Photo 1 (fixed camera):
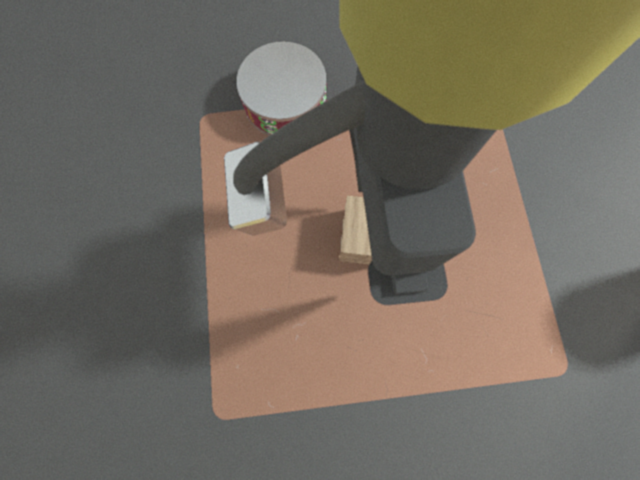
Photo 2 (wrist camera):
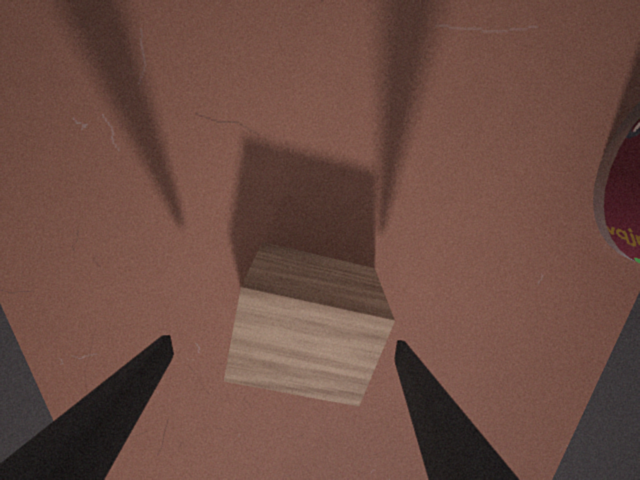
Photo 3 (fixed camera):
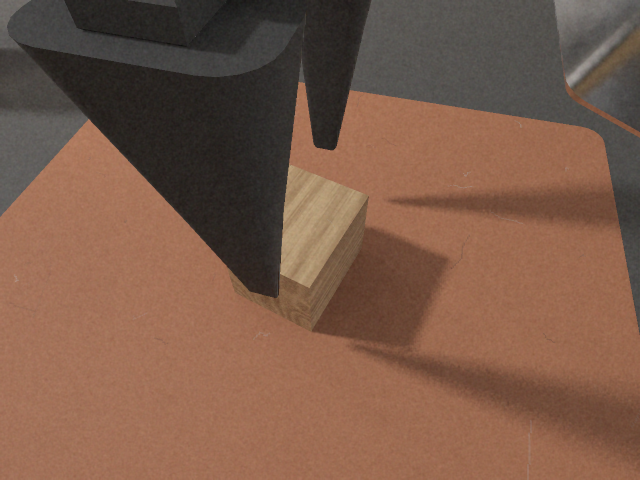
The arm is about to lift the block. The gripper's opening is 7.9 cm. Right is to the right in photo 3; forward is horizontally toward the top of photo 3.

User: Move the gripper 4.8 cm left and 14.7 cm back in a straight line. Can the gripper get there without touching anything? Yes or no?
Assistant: No
